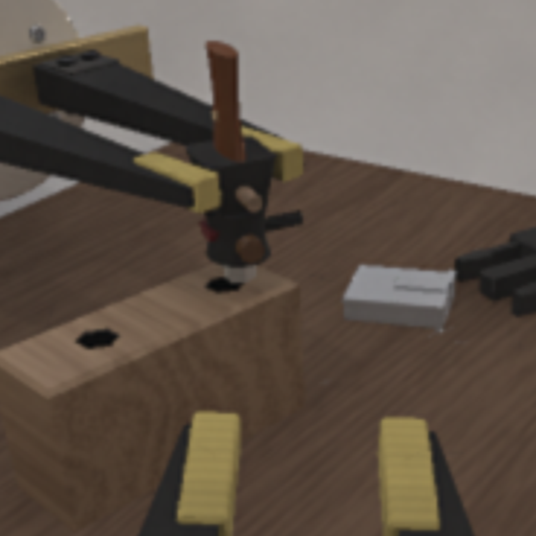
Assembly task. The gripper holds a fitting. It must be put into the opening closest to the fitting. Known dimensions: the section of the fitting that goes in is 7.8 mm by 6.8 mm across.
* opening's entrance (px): (224, 284)
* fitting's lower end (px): (240, 277)
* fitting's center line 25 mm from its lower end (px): (232, 176)
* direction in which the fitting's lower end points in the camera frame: [0.03, 0.83, 0.56]
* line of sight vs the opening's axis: 64.4 degrees
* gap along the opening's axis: 0.2 mm
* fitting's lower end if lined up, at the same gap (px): (224, 283)
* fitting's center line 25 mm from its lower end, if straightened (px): (232, 176)
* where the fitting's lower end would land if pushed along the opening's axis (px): (240, 277)

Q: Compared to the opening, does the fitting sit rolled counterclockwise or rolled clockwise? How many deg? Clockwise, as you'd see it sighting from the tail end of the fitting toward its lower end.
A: Can't tell exactly from this view: probably between 56.0 degrees clockwise and 14.0 degrees clockwise. I'd look again from closer, or from another side.

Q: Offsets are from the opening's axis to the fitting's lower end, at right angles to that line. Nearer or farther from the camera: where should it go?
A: nearer

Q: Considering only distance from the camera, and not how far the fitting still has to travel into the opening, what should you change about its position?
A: Move it closer to the camera

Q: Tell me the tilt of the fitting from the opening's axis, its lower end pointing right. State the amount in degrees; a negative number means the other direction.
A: 0.3
